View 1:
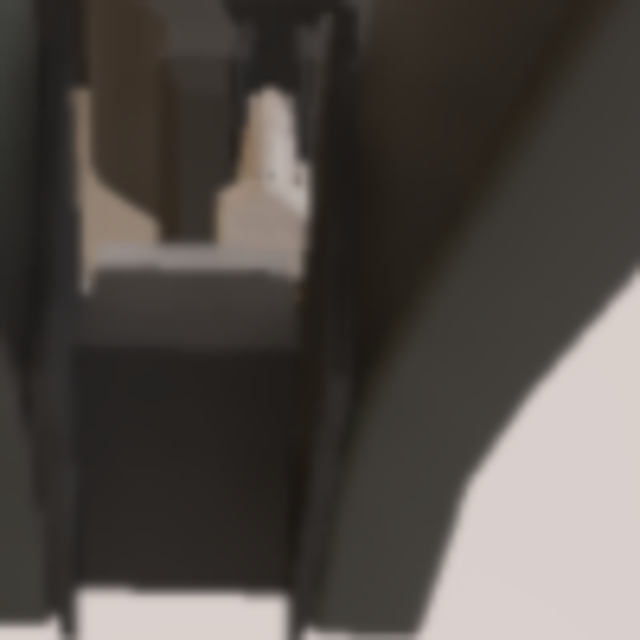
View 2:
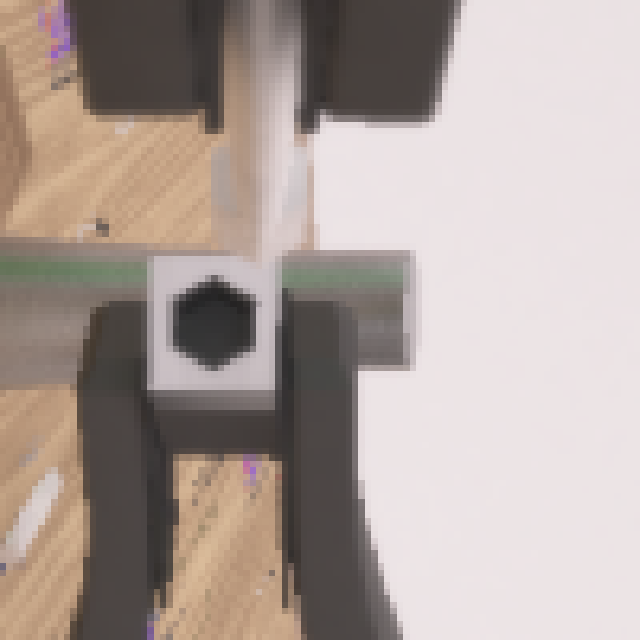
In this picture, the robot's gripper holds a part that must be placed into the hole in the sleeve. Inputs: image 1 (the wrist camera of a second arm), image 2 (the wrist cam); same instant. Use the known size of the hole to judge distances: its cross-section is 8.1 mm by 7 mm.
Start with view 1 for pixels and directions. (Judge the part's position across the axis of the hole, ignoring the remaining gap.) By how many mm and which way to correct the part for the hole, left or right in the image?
4.5 mm left

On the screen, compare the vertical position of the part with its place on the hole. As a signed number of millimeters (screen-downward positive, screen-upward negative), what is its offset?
-1.1 mm

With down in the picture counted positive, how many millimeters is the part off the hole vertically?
-1.1 mm

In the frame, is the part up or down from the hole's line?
It's up from the line in the frame.
